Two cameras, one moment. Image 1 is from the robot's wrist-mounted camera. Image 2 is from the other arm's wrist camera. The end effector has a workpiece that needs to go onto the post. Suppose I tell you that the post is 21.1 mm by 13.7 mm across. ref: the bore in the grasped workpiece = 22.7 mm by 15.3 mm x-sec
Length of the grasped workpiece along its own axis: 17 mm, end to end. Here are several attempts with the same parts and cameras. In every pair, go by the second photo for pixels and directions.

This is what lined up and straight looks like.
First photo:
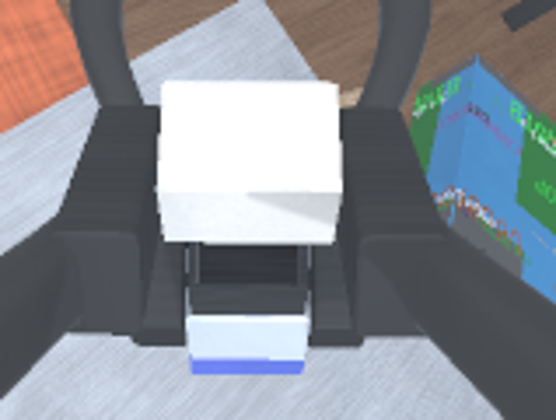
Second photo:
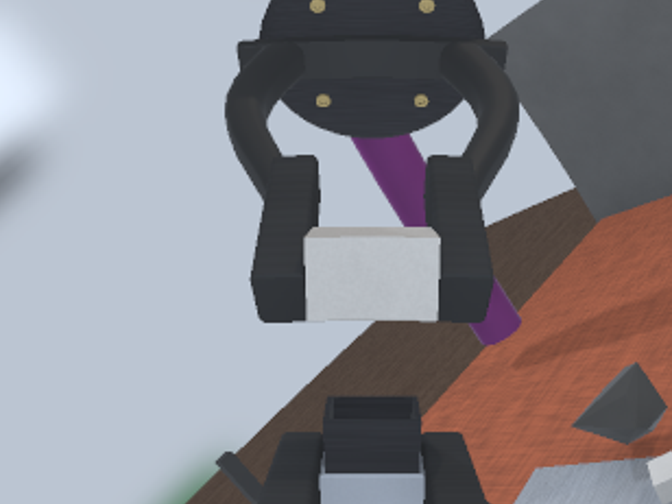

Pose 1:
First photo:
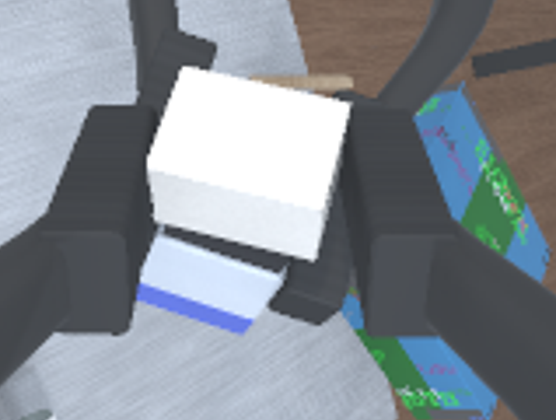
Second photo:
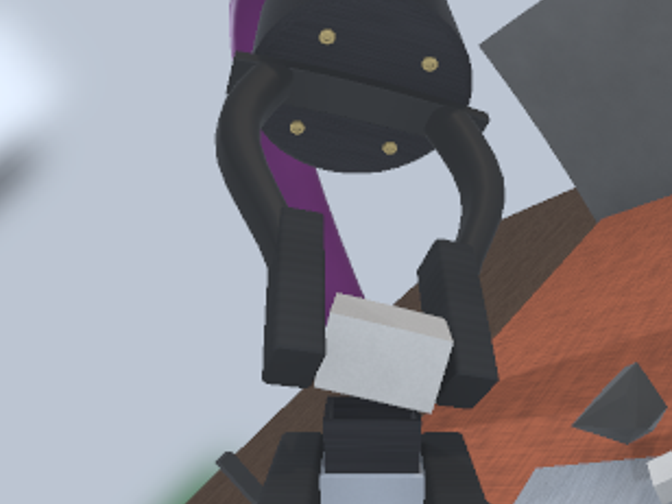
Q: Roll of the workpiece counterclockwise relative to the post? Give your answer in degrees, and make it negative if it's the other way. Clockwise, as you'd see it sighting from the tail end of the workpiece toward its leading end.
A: -1
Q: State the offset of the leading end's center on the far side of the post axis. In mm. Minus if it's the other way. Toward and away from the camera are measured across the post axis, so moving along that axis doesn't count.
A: 2.6
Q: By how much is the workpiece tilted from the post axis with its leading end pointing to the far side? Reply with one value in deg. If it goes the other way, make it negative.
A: 0

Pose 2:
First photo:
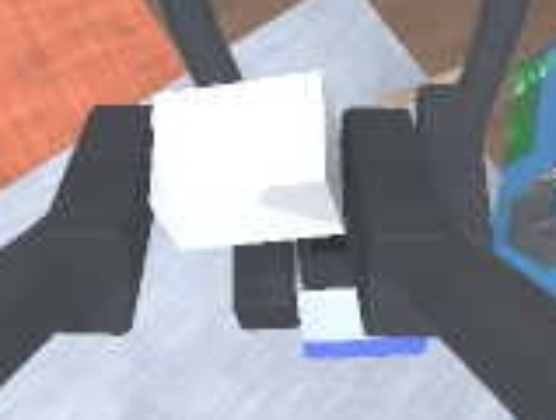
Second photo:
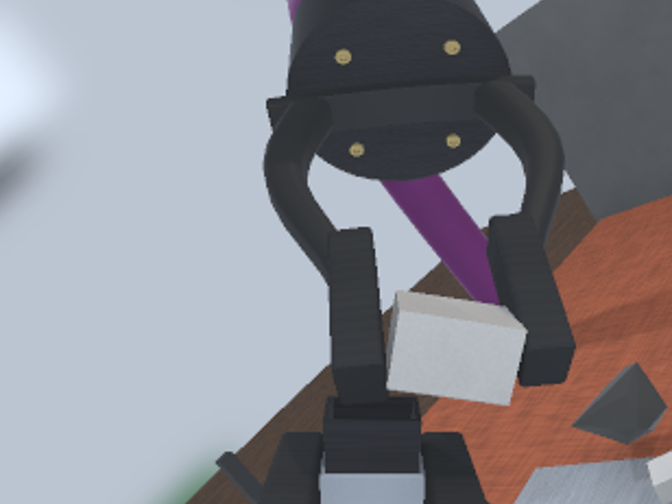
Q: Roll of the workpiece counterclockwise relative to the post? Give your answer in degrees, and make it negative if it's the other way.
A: 0
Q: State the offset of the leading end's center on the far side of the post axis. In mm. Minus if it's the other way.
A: -0.8

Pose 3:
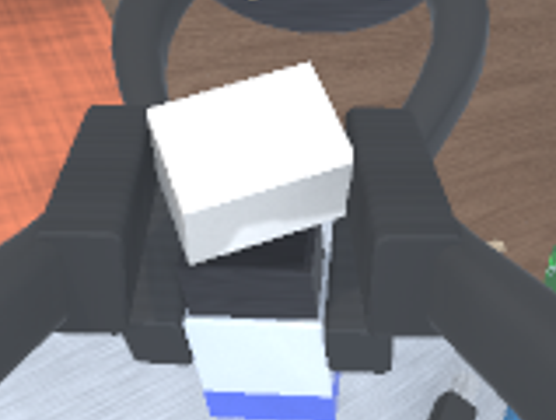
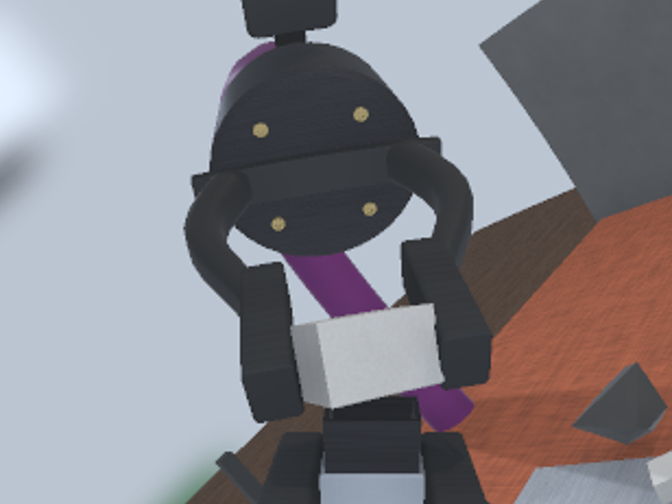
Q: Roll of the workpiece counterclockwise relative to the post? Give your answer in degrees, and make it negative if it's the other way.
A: 26
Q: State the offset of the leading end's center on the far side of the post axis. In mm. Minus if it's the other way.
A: -4.4
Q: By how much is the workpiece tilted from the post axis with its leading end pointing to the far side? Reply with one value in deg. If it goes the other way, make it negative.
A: -13

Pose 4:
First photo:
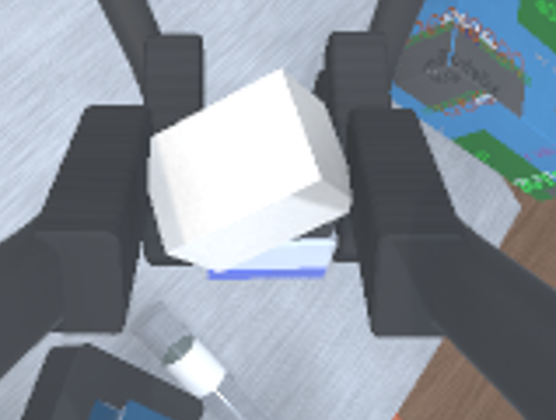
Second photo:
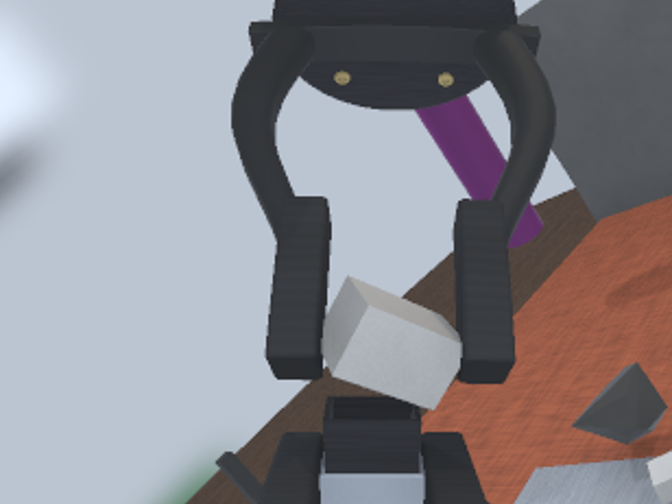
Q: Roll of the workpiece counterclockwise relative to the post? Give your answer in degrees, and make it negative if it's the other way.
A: 17
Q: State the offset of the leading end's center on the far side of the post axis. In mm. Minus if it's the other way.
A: 3.1
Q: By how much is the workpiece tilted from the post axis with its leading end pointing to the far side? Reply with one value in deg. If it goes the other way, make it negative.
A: 1

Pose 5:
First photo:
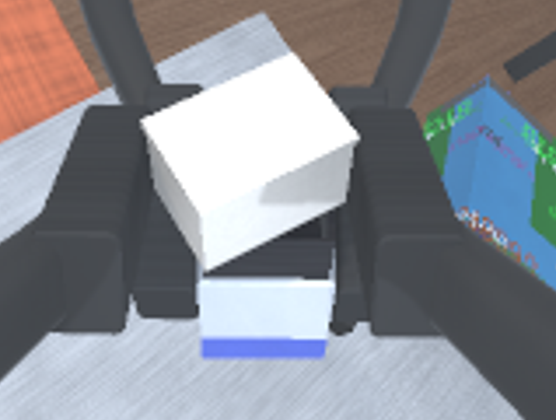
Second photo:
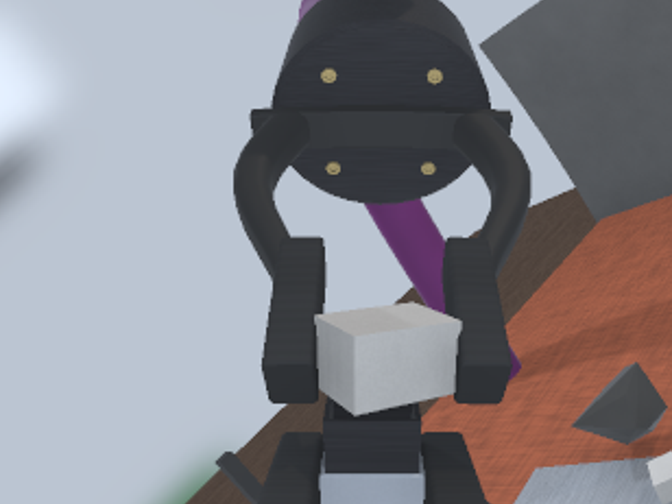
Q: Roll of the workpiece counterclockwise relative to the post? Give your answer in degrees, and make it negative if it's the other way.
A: 30
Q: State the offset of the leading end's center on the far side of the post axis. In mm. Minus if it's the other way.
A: 0.3
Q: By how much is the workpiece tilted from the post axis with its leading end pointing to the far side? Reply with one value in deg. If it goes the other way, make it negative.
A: 0
